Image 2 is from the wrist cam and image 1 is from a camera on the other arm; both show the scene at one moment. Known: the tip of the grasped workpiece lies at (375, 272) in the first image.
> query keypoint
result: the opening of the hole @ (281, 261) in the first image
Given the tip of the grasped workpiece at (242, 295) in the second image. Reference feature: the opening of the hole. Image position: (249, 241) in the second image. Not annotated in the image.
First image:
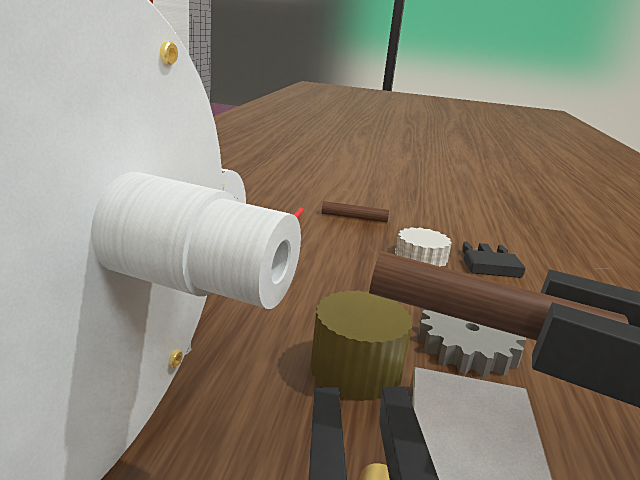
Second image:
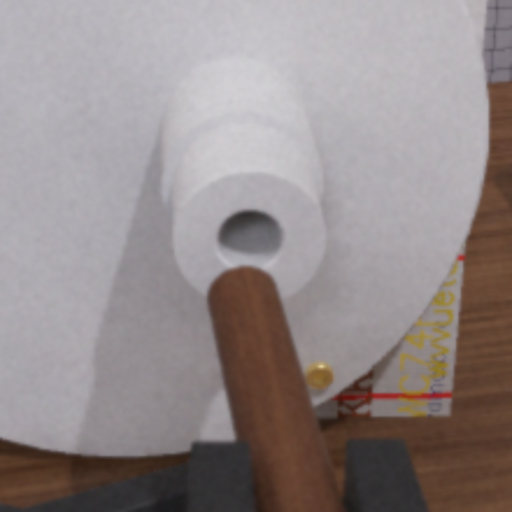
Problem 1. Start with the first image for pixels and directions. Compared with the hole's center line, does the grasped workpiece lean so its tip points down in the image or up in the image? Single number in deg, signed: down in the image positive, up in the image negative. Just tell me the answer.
-1

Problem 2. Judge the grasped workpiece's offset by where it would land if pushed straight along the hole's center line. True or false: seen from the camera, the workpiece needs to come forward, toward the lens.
False

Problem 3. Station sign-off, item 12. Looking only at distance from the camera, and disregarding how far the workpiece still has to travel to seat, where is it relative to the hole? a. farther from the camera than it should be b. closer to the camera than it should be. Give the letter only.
b

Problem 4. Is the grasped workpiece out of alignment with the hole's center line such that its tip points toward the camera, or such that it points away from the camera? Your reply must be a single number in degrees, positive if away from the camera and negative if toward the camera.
-6

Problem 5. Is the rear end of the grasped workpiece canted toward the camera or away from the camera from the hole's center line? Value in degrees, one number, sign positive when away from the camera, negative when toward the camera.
+6

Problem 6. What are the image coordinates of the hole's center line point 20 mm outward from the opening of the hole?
(355, 280)

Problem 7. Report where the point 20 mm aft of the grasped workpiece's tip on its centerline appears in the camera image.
(461, 295)

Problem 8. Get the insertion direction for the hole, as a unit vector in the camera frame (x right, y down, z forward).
[-0.92, -0.22, 0.31]

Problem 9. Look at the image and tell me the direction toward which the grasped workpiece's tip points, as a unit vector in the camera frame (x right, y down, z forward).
[-0.95, -0.25, 0.20]

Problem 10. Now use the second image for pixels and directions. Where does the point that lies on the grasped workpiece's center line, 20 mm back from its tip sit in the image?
(265, 386)

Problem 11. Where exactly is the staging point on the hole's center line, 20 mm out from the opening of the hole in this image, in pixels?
(258, 306)

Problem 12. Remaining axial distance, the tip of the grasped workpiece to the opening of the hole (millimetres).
25 mm

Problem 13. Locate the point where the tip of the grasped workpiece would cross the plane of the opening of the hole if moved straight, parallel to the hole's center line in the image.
(233, 214)

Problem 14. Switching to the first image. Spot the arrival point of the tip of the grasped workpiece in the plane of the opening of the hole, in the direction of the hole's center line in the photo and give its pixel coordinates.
(278, 247)

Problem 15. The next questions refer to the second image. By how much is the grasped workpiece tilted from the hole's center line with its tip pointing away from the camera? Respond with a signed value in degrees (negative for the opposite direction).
-4

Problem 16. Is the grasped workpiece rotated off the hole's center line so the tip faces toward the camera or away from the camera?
Toward
